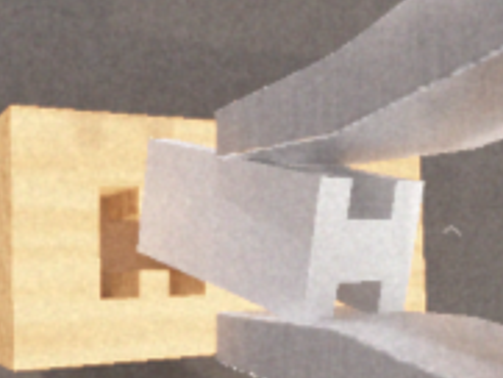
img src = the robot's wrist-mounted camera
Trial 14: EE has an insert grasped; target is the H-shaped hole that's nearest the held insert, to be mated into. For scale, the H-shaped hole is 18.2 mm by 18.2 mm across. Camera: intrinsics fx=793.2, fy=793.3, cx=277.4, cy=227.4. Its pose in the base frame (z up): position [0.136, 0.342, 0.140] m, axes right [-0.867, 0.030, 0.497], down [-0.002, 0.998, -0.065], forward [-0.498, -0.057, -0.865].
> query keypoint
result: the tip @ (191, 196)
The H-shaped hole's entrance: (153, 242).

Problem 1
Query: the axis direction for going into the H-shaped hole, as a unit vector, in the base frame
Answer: [0.00, 0.00, -1.00]
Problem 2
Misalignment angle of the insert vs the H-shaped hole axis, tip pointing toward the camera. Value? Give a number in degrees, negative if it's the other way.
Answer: +6.4
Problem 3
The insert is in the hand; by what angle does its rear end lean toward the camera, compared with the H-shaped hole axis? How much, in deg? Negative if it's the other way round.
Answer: -6.4
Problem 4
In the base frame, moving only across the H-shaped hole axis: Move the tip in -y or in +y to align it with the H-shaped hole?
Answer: +y
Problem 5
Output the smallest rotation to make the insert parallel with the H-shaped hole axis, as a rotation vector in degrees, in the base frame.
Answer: [15, 9, 0]
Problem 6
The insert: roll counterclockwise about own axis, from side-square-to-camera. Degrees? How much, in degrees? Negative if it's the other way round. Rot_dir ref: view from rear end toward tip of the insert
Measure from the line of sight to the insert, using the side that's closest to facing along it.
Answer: +13.5
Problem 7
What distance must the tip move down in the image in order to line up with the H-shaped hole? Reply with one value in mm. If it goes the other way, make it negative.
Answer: +5.9
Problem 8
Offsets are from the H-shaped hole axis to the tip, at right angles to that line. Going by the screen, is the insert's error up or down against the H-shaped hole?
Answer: The error is up on the screen.
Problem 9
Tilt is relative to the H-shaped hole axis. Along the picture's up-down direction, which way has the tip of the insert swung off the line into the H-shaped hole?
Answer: Upward
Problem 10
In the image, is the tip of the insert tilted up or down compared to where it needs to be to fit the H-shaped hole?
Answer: up
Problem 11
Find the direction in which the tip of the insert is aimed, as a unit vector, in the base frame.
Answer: [0.16, -0.26, -0.95]
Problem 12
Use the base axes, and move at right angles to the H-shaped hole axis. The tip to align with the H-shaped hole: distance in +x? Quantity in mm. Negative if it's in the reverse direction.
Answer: -0.3
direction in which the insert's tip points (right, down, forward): [-0.62, -0.20, 0.76]
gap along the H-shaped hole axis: 16.3 mm
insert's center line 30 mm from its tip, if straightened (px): (298, 169)
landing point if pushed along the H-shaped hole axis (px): (151, 206)
